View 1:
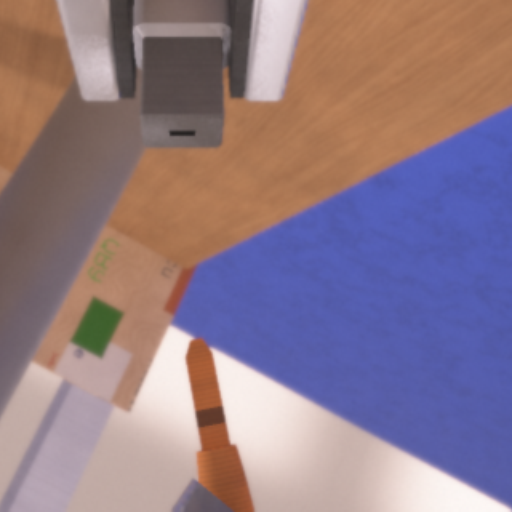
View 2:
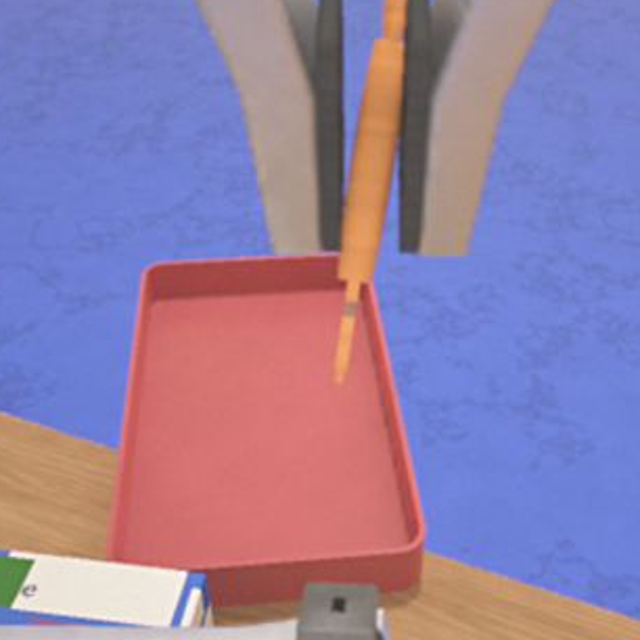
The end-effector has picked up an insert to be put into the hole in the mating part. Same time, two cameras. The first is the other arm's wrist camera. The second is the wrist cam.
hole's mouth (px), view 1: (182, 133)
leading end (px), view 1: (195, 338)
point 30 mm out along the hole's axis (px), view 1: (182, 342)
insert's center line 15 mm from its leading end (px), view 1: (220, 468)
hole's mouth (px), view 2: (338, 604)
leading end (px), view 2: (338, 381)
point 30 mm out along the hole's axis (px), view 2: (341, 383)
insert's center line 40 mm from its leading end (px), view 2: (387, 65)
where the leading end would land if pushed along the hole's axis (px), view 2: (336, 597)
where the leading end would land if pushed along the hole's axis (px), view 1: (193, 132)
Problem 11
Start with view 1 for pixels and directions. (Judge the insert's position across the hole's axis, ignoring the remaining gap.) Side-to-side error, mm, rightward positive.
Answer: 1.7 mm
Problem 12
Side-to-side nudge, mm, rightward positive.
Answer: -1.7 mm
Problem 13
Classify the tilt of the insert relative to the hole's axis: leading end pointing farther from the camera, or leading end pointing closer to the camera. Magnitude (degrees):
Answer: closer, 8 degrees
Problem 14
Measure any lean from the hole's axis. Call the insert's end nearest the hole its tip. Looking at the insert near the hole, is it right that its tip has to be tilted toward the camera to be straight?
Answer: No
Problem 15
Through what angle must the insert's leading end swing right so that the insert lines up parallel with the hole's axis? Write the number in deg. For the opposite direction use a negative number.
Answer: 11
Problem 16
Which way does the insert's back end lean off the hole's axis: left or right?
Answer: right
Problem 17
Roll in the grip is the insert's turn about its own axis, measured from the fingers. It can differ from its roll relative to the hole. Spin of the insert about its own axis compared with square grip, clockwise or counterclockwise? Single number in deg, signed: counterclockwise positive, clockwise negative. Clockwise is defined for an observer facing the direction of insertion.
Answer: 1
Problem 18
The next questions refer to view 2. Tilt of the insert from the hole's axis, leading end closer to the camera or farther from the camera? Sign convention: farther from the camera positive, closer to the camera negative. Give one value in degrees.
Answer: -10
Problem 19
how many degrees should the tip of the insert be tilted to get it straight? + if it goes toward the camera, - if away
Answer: -10°
